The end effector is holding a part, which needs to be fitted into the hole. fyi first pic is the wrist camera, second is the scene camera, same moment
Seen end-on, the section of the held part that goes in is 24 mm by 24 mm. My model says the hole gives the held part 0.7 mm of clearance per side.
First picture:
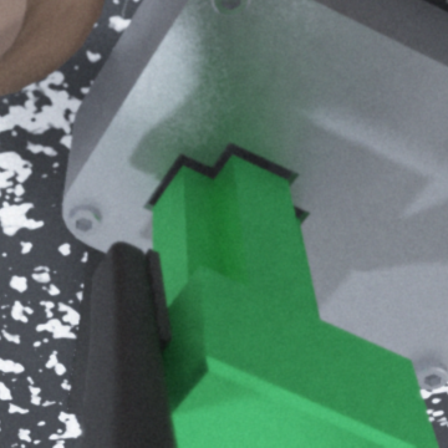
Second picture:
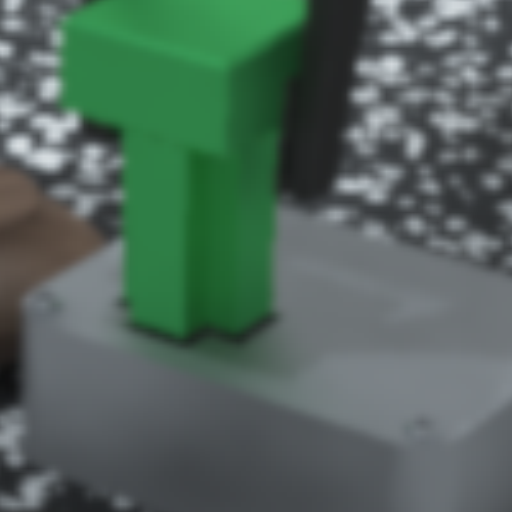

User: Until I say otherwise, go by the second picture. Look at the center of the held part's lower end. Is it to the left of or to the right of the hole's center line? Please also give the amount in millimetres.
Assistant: left, 0.2 mm

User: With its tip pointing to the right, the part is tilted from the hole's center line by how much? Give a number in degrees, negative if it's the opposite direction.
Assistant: 0

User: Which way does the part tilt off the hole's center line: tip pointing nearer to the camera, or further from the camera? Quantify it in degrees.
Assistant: 0°
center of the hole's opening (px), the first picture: (225, 210)
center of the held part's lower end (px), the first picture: (225, 210)
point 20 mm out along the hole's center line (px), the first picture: (234, 288)
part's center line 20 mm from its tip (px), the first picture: (233, 289)
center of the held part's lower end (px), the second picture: (197, 307)
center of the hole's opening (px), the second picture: (198, 309)
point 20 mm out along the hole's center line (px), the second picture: (200, 204)
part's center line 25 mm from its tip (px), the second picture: (199, 176)
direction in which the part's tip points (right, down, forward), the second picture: [0.00, 0.89, 0.46]
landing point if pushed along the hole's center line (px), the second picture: (197, 308)
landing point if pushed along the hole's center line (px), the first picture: (225, 209)

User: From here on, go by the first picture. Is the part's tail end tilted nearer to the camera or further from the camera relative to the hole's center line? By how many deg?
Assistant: 0°

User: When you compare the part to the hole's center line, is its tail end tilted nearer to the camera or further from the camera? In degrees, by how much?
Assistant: 0°
